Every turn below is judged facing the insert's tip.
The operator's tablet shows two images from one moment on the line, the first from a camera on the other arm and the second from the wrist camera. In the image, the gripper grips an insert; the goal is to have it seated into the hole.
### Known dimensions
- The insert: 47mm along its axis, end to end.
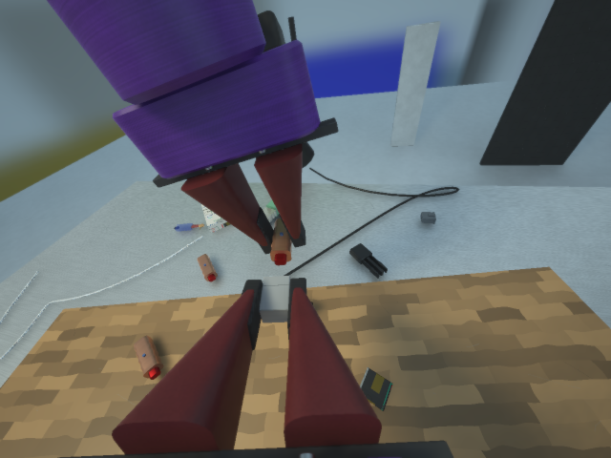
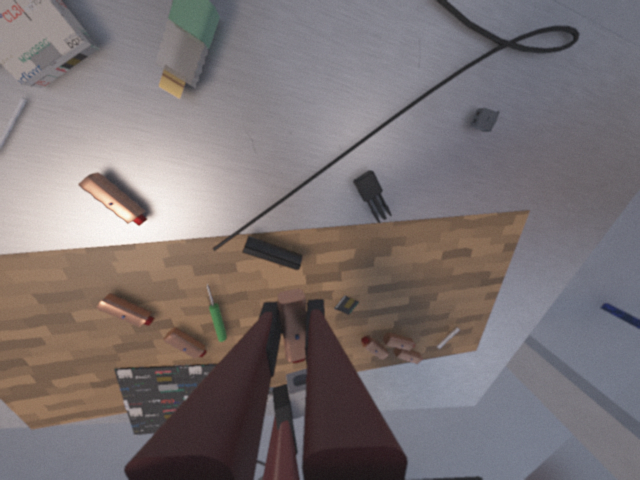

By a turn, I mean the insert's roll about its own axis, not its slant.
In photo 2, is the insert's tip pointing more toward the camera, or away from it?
away
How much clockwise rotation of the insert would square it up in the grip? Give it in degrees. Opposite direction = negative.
-15
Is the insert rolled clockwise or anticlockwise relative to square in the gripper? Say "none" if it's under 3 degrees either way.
clockwise
